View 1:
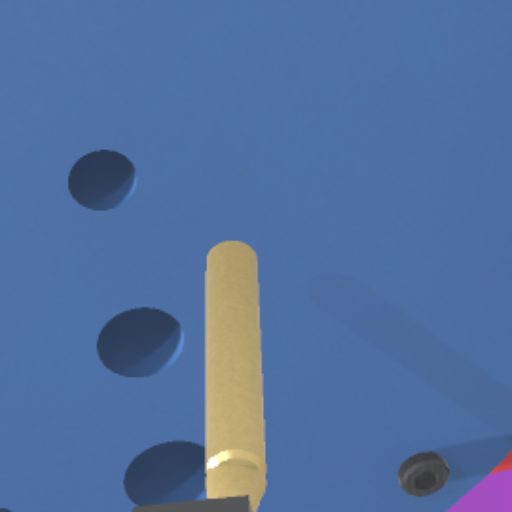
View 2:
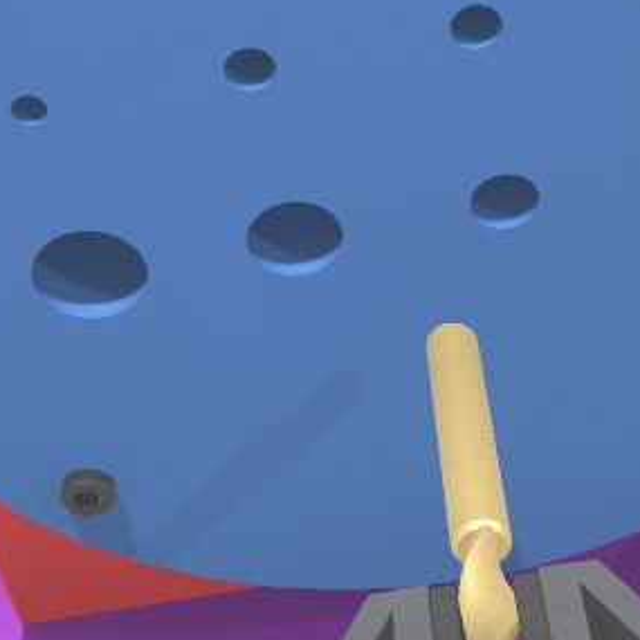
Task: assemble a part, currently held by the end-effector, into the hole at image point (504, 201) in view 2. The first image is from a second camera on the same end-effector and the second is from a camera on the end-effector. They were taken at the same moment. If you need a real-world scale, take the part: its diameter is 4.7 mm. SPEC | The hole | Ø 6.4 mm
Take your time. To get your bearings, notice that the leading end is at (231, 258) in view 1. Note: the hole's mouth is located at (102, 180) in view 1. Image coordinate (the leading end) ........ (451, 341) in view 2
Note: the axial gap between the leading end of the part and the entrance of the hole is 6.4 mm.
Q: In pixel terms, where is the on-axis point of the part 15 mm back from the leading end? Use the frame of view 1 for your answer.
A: (233, 365)
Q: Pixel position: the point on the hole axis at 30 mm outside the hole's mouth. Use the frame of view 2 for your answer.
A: (558, 451)
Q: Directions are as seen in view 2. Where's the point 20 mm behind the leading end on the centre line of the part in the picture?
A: (472, 480)
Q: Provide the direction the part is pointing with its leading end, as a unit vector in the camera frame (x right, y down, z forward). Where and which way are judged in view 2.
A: [0.00, -0.44, 0.90]
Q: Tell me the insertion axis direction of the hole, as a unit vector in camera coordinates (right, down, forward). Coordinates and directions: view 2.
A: [-0.04, -0.59, 0.80]
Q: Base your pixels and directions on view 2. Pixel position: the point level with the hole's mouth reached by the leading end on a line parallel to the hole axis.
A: (443, 293)
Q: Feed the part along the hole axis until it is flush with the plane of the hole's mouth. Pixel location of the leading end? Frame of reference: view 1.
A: (218, 220)
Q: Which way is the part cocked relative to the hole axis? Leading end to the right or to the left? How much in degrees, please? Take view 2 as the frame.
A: 0 degrees
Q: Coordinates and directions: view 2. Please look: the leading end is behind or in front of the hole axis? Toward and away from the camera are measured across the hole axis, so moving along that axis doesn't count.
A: Behind
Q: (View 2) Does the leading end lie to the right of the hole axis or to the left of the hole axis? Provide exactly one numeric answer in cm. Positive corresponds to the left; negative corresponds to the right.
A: 0.71
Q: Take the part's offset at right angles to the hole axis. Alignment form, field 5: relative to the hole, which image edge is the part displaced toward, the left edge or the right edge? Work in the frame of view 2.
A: Left edge
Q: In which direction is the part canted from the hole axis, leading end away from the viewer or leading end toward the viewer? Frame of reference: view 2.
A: Away
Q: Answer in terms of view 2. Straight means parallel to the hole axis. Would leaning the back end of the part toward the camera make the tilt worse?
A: Yes
